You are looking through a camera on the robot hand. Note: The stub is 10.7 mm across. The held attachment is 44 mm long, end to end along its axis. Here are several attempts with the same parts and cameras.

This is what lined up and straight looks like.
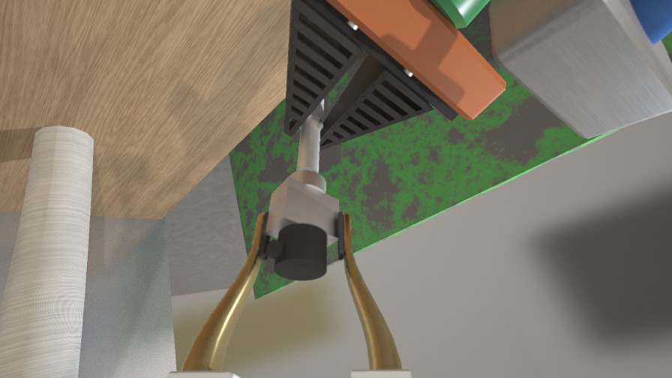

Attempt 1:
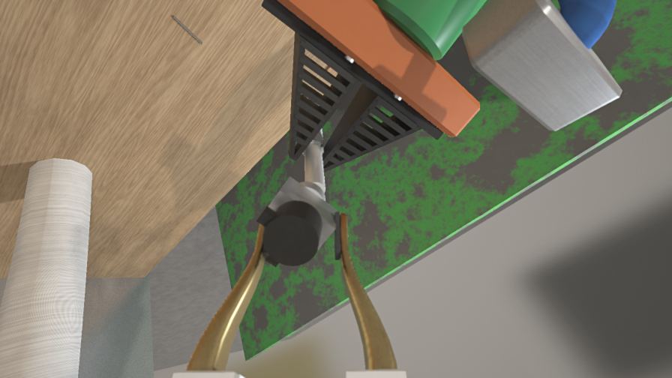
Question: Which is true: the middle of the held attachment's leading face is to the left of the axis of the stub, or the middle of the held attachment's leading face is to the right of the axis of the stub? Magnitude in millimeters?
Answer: left, 4.3 mm
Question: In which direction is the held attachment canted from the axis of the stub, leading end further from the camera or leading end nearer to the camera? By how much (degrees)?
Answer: further, 23°
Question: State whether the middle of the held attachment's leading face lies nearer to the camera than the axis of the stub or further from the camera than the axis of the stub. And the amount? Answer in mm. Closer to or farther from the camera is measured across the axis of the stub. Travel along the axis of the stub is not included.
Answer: nearer, 2.3 mm
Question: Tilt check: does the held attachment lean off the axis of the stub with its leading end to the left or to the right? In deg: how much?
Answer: right, 8°

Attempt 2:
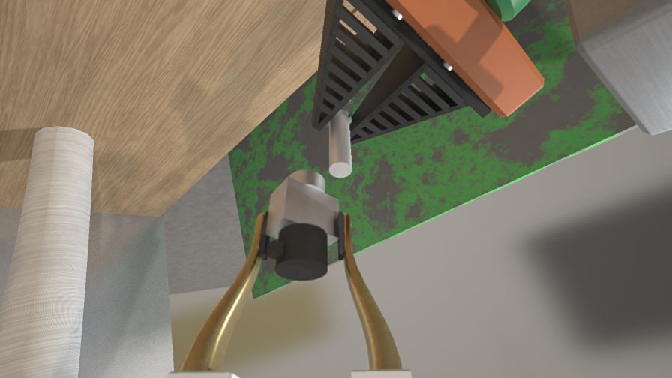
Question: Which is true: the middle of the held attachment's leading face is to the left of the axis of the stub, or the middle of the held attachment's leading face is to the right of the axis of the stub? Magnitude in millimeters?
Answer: left, 16.0 mm
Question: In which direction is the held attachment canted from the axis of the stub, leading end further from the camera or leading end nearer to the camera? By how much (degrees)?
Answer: 0°
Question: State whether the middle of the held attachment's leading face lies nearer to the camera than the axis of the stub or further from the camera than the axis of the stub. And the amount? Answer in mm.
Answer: further, 5.8 mm
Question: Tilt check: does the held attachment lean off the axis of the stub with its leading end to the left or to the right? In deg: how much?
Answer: left, 1°

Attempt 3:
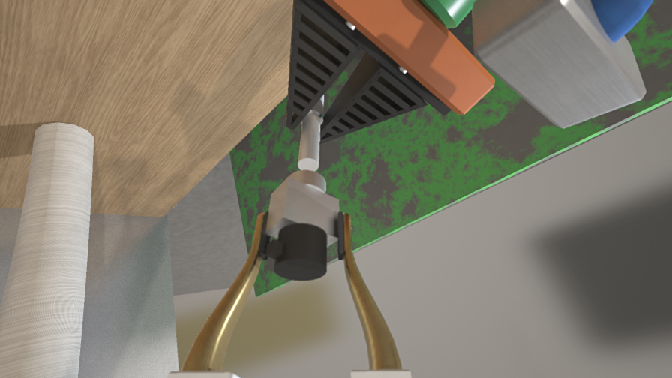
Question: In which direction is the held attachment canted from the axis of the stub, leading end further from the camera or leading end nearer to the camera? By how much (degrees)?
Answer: 0°
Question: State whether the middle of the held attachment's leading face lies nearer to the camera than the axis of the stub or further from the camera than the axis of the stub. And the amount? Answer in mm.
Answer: nearer, 4.1 mm
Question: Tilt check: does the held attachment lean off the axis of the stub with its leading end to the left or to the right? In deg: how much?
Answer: 0°
